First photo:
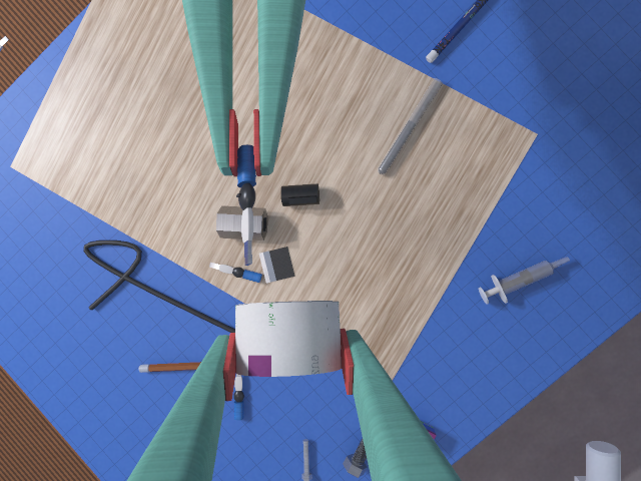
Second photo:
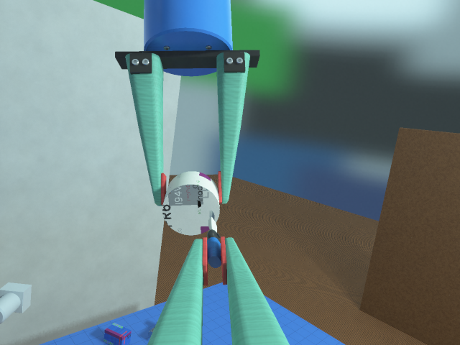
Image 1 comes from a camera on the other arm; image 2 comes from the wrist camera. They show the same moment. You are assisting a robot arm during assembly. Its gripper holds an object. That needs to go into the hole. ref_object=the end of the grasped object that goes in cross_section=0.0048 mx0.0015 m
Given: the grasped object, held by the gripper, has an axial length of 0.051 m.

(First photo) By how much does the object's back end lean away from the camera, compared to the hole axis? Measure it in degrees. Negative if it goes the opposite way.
4

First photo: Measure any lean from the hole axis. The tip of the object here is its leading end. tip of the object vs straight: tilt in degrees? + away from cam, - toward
-4°

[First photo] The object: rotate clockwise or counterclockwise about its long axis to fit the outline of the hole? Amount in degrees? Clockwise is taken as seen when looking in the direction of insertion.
Hard to tell from this view: probably between 56 degrees clockwise and 16 degrees clockwise. I'd look again from closer, or from another side.

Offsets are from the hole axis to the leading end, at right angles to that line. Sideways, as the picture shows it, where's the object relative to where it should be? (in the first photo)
Too far left

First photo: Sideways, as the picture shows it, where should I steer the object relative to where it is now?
Further right
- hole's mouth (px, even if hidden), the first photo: (271, 303)
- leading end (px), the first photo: (248, 264)
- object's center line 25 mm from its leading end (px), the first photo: (247, 205)
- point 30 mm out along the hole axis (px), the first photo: (270, 230)
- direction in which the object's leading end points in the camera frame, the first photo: [0.05, 0.97, -0.24]
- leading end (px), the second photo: (212, 212)
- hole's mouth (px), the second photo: (199, 204)
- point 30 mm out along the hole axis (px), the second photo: (198, 225)
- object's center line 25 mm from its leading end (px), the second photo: (213, 234)
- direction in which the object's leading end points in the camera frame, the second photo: [-0.08, -0.42, 0.90]
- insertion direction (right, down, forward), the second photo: [-0.06, -0.36, 0.93]
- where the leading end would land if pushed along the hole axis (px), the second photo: (211, 202)
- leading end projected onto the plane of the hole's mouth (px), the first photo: (248, 304)

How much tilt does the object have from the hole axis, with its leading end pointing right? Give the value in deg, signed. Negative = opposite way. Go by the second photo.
-1

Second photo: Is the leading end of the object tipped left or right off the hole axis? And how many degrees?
left, 1 degree
